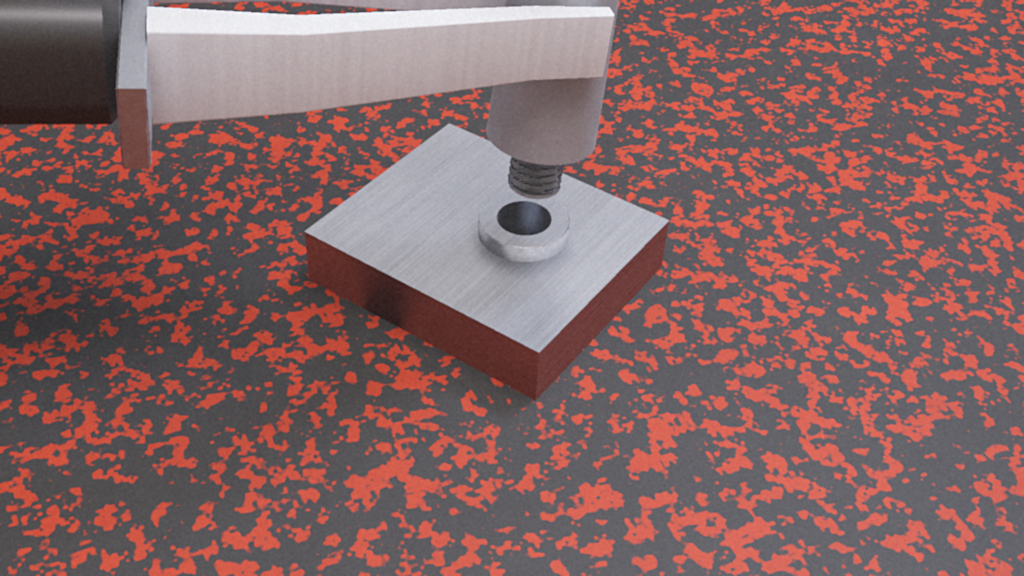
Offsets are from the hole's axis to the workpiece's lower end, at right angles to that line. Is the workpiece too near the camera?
Yes

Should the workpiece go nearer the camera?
No

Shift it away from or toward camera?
Away

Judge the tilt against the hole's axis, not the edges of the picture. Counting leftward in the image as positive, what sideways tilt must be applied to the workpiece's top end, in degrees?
4°

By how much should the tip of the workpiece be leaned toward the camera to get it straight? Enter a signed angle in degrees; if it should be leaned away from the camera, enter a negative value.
-6°

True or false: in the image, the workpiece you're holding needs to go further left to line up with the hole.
True
